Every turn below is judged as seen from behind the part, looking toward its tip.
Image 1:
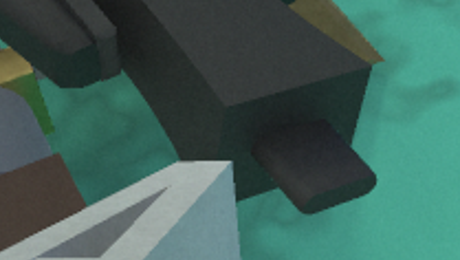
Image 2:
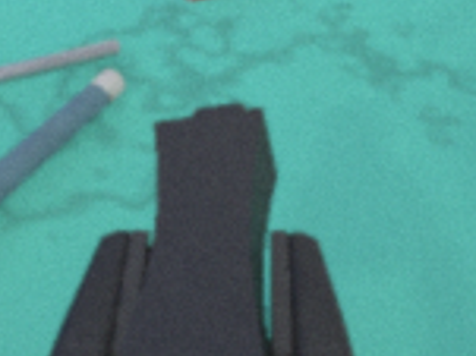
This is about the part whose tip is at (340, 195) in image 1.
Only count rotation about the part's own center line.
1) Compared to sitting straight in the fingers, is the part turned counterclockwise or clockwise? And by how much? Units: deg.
10.9 deg counterclockwise

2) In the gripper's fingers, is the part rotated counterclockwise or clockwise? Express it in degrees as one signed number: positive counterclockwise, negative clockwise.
10.9

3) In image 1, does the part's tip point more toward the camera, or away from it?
toward

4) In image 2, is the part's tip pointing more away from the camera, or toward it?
away
